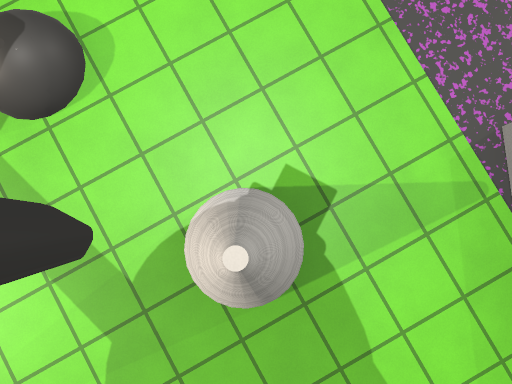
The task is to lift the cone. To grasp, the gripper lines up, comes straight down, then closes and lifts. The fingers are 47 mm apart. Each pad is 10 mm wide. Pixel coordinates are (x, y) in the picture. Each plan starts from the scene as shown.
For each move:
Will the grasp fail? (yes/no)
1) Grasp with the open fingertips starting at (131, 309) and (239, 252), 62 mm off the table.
yes
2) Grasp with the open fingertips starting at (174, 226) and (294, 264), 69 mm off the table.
no
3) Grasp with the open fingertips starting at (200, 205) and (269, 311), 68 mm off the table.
no
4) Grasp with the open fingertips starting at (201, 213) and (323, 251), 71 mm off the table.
yes
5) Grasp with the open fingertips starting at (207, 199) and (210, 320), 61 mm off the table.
yes
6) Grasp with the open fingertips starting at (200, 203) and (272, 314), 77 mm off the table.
no
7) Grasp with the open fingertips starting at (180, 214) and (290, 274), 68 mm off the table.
no
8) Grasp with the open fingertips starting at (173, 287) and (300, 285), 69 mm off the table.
yes
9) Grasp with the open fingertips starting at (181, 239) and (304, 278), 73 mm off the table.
no
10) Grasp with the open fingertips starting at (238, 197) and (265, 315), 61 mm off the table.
no
